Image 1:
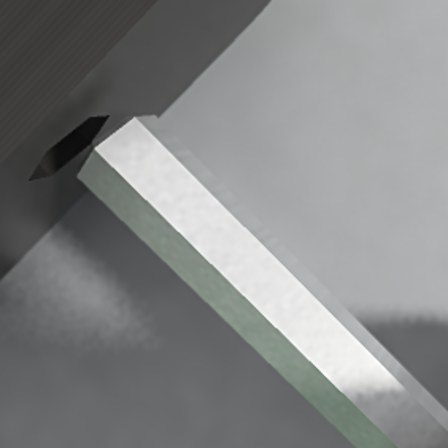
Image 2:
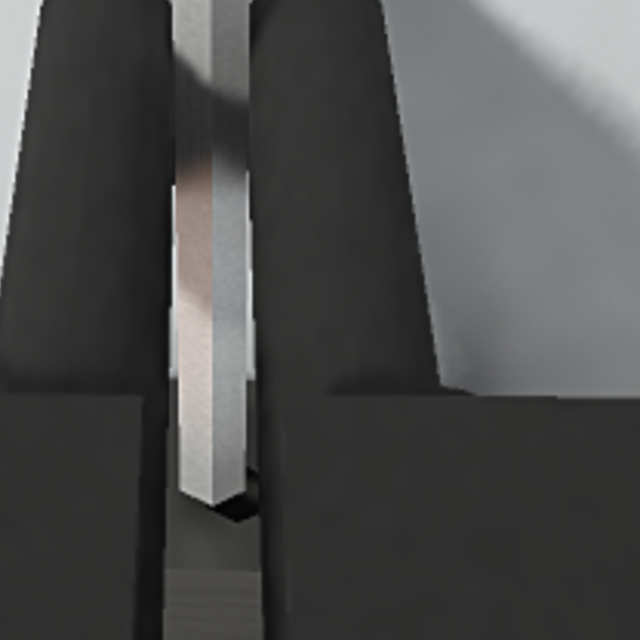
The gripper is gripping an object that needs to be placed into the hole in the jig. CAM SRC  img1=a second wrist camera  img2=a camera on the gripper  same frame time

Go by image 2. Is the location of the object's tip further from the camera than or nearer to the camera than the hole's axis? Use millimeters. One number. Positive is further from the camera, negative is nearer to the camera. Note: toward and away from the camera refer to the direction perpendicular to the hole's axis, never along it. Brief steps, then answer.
Image 2: leading end at (212, 478), hole at (238, 492)
Image 1: leading end at (112, 140), hole at (69, 147)
Let g be the gap along the axis, d the offset away from image 2's camera, and s the offset to the right in image 2
s ≈ -2.7 mm
In image 2 it looks 1.4 mm out along the axis: 0.68 g + 0.73 d + 0.01 s = 1.4
In image 1 it looks 1.6 mm out along the axis: 0.98 g + 0.2 d + 0.08 s = 1.6
Solving: g = 1.8 mm, d = 0.3 mm
So: 0.3
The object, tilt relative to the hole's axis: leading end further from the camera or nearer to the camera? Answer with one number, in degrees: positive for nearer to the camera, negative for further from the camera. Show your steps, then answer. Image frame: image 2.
If it were straight, the object would be seen about 43° from end-on
It's seen about 41° from end-on
Its tail end leans 43 - 41 = 2° nearer to the camera, so its leading end points further from the camera
So: -2
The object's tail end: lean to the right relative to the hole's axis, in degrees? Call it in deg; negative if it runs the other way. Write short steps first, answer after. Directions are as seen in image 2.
Leading end at (212, 478)
50 mm back along its center line: (211, 96)
If it were straight, that would be at (203, 81)
The difference has a component of 7.7 px to the right
At about 10.89 px/mm, that's 7.7 / 10.89 = 0.7 mm
Its tail end leans asin(0.7 / 50) = 1° that way, so its leading end points to the left
So: 1
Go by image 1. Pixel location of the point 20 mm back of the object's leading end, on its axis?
(294, 321)
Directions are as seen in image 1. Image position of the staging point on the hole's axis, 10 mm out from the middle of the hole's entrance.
(168, 238)
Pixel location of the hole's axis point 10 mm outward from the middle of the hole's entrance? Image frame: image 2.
(237, 421)
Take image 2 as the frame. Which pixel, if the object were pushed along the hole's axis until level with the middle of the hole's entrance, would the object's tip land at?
(212, 490)
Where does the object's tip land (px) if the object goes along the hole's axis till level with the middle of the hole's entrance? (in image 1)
(93, 123)
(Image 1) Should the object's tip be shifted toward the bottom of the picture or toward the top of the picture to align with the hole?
down
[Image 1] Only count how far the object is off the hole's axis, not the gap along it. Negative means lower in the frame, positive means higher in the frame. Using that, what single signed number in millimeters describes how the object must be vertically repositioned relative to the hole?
-2.6 mm
